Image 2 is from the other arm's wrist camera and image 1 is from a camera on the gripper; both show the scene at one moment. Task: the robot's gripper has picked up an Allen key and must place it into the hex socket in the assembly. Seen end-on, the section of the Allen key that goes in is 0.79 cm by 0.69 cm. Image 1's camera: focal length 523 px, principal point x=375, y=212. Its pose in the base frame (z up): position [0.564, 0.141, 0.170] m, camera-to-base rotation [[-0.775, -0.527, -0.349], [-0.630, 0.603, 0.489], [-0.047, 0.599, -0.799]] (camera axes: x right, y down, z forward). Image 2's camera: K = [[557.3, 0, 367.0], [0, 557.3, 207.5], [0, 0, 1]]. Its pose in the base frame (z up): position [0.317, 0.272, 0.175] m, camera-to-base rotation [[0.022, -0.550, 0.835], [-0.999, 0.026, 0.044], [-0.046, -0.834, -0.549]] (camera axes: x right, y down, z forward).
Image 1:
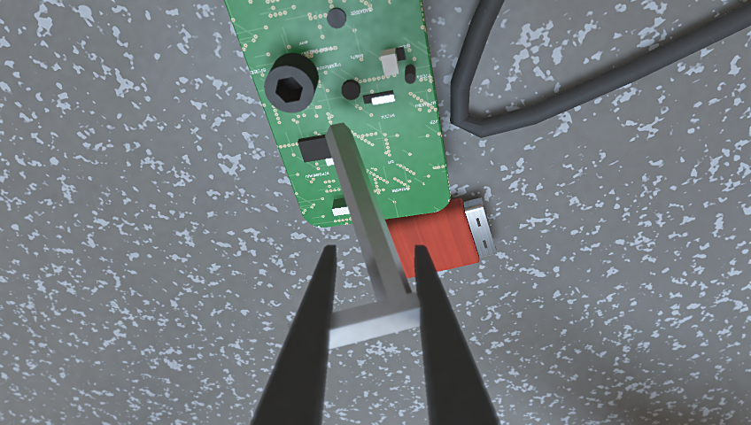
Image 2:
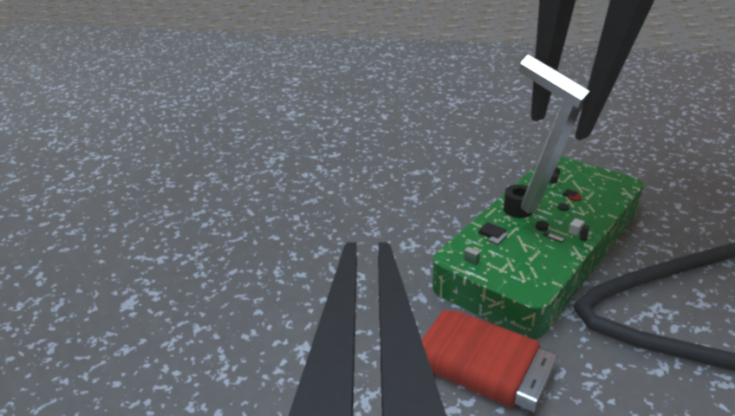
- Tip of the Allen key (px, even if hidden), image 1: x=337, y=132
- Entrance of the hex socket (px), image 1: x=289, y=90
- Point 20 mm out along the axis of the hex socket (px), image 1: x=275, y=122
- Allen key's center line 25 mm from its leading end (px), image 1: x=356, y=186
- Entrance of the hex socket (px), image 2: x=520, y=192
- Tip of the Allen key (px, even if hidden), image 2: x=528, y=207
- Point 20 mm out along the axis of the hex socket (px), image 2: x=524, y=155
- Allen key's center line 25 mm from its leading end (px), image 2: x=544, y=170
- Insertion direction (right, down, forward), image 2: [0.05, 0.83, 0.55]
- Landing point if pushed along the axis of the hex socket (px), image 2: x=528, y=212
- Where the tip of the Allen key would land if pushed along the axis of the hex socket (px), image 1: x=338, y=127
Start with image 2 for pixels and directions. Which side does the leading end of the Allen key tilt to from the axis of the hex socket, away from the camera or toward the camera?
Away
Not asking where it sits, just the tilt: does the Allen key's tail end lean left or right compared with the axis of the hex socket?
Right
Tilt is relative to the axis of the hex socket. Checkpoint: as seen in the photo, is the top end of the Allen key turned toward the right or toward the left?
right
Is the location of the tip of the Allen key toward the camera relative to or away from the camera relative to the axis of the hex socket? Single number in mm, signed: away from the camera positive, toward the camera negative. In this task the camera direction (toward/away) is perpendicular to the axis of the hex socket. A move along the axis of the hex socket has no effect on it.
-17.6
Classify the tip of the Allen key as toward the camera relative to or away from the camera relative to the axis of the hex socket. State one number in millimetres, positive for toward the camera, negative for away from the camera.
17.6
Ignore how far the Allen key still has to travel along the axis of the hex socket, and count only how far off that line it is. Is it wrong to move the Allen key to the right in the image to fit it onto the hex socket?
Yes
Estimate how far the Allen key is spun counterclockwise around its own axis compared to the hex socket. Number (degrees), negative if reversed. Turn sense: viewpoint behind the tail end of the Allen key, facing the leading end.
-8
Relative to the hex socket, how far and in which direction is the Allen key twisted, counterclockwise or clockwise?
It's twisted 8° clockwise.
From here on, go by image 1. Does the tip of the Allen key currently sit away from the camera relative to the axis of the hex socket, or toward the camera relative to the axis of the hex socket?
Away
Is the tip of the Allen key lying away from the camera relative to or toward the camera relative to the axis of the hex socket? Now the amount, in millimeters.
6.2 mm away
